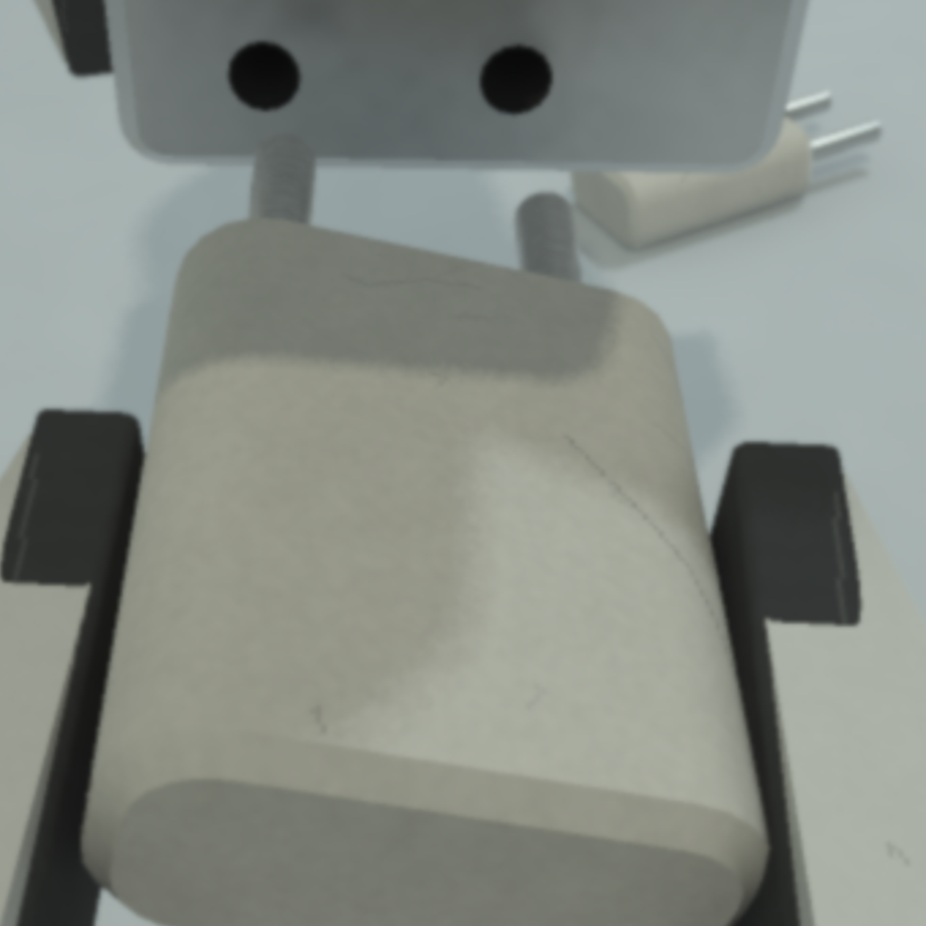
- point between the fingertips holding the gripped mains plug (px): (430, 502)
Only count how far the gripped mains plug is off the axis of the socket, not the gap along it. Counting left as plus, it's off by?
-2.0 mm
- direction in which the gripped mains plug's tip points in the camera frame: [0.02, -0.74, 0.67]
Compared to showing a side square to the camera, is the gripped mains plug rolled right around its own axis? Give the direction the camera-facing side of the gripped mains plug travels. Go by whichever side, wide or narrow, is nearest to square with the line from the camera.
yes
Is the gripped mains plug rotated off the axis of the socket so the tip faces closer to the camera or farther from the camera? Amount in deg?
2° closer
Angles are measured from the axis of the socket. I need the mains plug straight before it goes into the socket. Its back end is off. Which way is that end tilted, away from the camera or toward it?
Away from the camera.
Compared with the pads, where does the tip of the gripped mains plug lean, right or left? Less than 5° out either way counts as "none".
none
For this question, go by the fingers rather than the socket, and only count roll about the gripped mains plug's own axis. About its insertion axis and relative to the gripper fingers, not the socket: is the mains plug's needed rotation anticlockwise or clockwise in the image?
anticlockwise
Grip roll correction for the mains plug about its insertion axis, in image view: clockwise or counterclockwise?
counterclockwise
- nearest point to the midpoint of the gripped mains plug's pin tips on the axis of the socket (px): (388, 154)
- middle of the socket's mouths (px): (389, 78)
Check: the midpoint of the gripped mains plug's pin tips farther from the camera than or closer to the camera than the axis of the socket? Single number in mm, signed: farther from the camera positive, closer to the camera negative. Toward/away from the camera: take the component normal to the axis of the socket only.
+2.4
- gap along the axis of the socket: 11.6 mm
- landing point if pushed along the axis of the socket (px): (416, 109)
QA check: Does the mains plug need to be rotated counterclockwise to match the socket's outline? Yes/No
Yes
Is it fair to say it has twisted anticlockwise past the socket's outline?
No
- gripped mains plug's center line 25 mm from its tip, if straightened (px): (417, 398)
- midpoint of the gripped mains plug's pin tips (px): (416, 186)
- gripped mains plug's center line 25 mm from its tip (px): (419, 410)
